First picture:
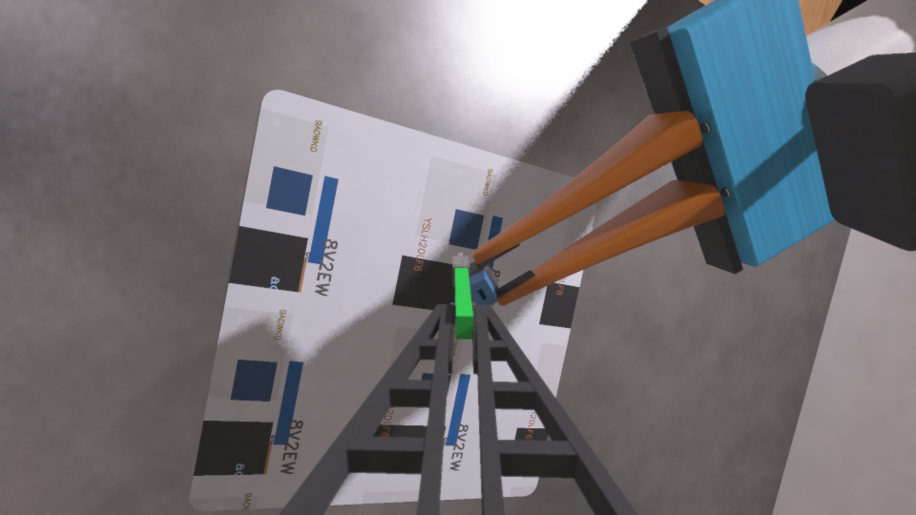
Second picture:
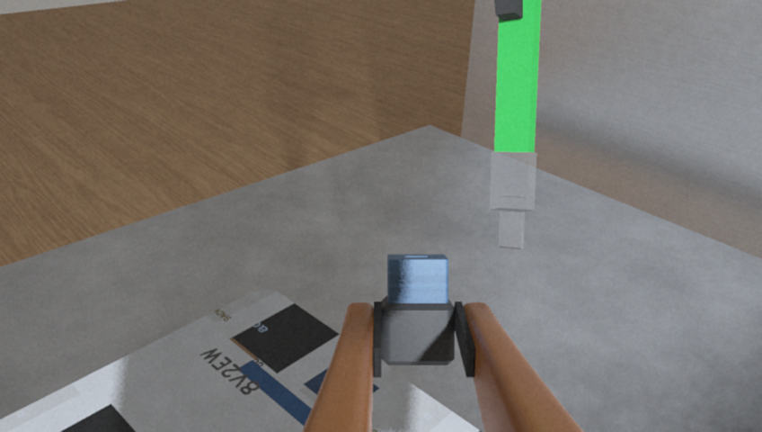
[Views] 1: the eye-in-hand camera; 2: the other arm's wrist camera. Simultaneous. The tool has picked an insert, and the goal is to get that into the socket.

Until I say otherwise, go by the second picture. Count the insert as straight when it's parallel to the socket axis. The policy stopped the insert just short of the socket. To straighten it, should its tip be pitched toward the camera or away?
Its tip should be pitched toward the camera.

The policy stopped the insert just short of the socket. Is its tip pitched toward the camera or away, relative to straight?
Its tip is pitched away from the camera.

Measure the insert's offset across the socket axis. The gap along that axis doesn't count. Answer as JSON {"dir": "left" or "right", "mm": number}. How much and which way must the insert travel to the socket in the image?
{"dir": "left", "mm": 21.5}

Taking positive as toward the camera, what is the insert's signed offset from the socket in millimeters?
-3.0 mm
